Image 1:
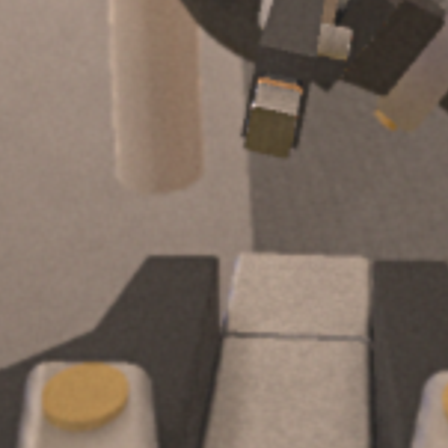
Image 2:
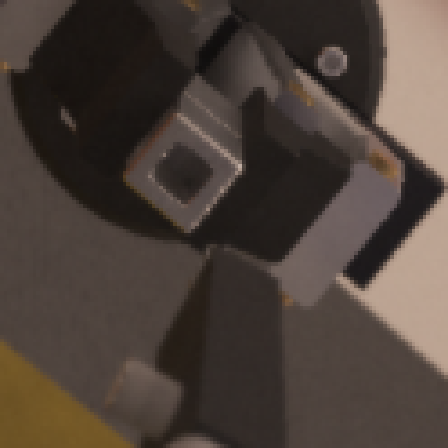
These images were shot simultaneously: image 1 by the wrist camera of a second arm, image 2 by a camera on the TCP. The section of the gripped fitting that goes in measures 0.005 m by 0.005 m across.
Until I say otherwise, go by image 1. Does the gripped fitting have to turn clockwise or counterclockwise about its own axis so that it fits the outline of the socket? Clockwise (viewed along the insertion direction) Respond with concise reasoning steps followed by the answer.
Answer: Across its leading end, its midline runs from [246, 127] to [293, 137]
Matched to the socket, that would run from [246, 131] to [294, 133]
So it's rolled about 11° counterclockwise
=> clockwise
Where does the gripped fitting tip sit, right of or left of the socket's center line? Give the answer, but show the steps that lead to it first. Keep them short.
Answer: Leading end at [270, 132], socket at [302, 320]
Gap along the axis ≈ 27.8 mm
Pushed straight in, it lands at [241, 285]
Its miss has a component of 64.6 px left
Scale that way ≈ 12.97 px/mm
Offset = 64.6 / 12.97 = 5.0 mm
=> left
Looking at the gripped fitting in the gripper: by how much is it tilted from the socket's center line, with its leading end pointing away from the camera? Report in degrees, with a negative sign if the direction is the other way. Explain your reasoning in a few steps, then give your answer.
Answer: Leading end at [270, 132]
30 mm back along its center line: [292, 34]
If it were straight, that would be at [288, 36]
The difference has a component of 2.4 px closer to the camera
At about 7.54 px/mm, that's 2.4 / 7.54 = 0.3 mm
Its rear end leans asin(0.3 / 30) = 1° that way, so its leading end points farther from the camera
=> 1
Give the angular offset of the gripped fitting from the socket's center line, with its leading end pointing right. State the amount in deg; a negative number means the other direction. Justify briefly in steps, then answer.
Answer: Leading end at [270, 132]
30 mm back along its center line: [292, 34]
If it were straight, that would be at [288, 36]
The difference has a component of 4.0 px right
At about 7.57 px/mm, that's 4.0 / 7.57 = 0.5 mm
Its rear end leans asin(0.5 / 30) = 1° that way, so its leading end points left
=> -1
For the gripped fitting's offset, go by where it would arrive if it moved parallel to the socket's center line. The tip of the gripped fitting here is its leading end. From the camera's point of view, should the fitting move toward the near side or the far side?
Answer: Toward the far side.
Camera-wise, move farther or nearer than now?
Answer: Farther
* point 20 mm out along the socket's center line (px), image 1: [312, 194]
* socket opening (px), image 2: [182, 173]
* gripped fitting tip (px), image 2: [221, 275]
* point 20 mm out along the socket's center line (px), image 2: [172, 235]
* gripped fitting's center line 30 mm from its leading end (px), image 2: [209, 430]
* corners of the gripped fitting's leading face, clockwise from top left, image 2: [211, 240], [257, 265], [232, 311], [186, 285]
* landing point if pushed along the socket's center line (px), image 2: [226, 182]
